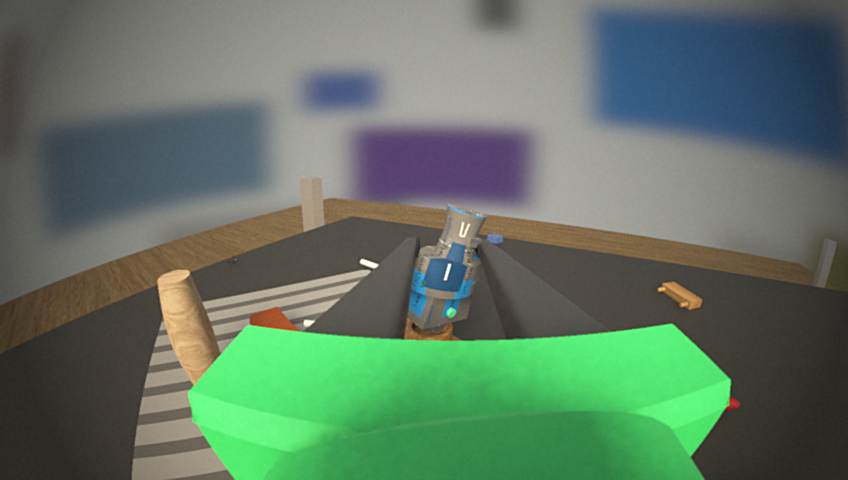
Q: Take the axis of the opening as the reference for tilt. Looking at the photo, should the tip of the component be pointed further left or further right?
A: It should be pointed further right.
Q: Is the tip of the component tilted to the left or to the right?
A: The tip is tilted to the left.
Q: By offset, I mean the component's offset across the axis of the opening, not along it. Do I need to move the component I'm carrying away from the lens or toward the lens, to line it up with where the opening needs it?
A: I need to move it away from the lens.
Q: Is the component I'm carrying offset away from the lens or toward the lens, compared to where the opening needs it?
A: It's offset toward the lens.
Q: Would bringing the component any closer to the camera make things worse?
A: Yes
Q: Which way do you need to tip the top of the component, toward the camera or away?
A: toward
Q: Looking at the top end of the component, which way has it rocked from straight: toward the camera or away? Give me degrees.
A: Away from the camera, 3°
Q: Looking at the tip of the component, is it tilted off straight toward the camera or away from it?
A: Toward
